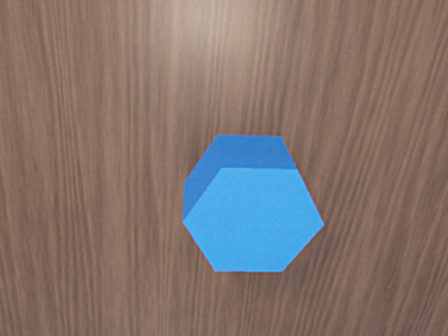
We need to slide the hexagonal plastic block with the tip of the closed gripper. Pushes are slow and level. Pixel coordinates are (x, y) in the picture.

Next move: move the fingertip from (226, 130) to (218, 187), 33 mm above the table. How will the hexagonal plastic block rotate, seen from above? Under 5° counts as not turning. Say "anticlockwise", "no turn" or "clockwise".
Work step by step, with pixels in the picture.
In the picture, it goes mostly down.
The center of mass is at (248, 202). Projected to the push's height, it's at (251, 212).
The push's line passes left of the center of mass.
Pushing down, left of the center of mass, turns it counterclockwise.
Answer: anticlockwise
